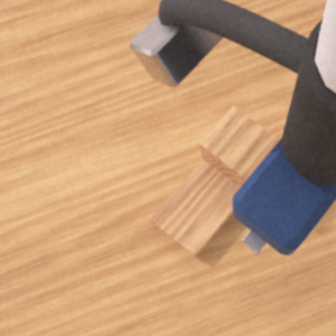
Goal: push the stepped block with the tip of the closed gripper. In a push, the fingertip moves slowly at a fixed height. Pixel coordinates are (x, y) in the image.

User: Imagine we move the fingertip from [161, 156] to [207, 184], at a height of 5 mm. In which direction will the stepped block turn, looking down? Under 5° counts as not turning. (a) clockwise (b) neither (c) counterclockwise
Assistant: c
